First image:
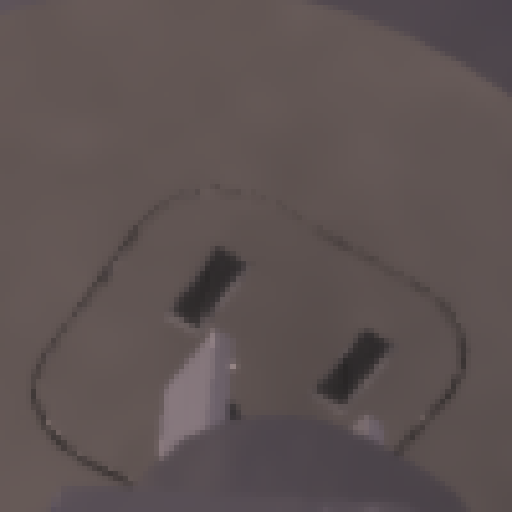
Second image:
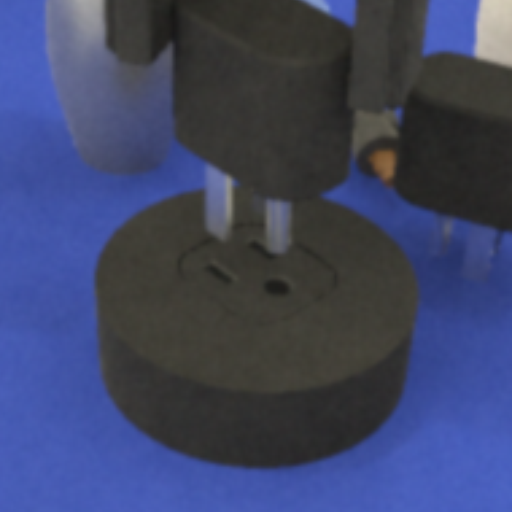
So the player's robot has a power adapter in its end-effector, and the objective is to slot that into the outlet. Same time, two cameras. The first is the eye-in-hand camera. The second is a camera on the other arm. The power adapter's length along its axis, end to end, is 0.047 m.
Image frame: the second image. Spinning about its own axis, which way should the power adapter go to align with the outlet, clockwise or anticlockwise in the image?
It should go anticlockwise.
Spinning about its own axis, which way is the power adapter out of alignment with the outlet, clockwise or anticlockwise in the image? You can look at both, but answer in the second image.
It's out clockwise.
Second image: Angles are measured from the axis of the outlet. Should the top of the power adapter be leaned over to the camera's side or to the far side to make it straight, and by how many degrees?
To the camera's side, 4.8 degrees.
